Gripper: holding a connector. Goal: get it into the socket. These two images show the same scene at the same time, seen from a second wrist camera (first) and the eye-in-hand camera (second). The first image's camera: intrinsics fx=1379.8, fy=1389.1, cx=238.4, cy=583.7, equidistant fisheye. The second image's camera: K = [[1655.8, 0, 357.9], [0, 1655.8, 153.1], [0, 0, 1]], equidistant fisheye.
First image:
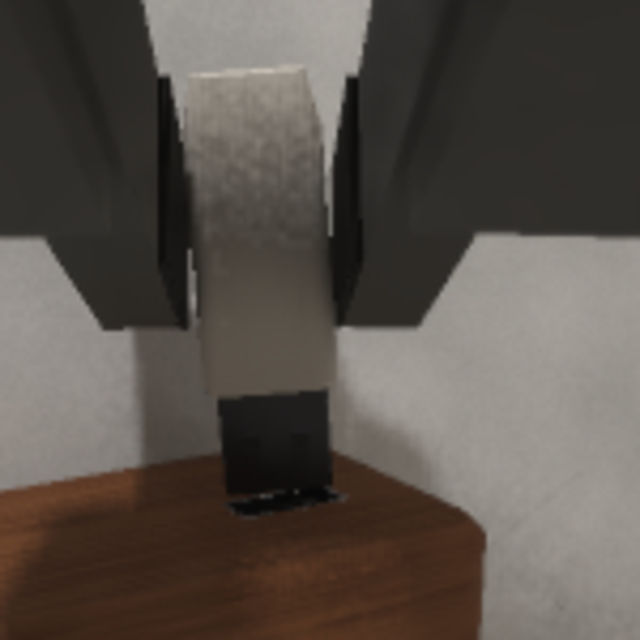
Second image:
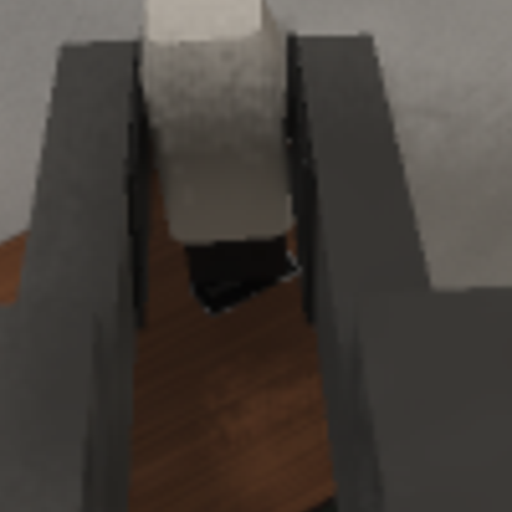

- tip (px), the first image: (279,485)
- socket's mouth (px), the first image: (285,501)
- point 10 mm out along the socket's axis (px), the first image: (285,414)
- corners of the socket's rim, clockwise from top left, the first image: (224,504), (320,486), (345,498), (247,517)
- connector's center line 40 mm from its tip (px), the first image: (250,125)
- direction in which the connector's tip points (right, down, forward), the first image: [0.08, 0.91, 0.40]
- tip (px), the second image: (239,266)
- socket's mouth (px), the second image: (244,278)
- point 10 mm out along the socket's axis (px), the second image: (244,228)
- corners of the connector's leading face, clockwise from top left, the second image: (190,255), (287,247), (289,277), (191,285)
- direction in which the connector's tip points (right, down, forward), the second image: [0.02, 0.62, 0.79]
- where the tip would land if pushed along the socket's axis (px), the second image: (239,274)
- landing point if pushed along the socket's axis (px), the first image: (279,499)

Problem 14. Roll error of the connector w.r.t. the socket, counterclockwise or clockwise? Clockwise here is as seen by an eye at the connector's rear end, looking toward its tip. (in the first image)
clockwise

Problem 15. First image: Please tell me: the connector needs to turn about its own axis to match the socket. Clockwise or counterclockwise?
counterclockwise

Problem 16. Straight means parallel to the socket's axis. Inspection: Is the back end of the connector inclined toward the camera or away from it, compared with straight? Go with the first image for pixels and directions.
The back end is inclined 2° toward the camera.

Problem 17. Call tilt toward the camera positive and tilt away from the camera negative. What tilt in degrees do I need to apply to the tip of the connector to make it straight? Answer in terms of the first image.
+2°

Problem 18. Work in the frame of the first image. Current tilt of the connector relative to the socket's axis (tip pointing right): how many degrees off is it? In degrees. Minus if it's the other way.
4

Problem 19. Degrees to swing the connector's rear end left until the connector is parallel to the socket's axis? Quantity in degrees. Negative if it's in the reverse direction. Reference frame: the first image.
-4
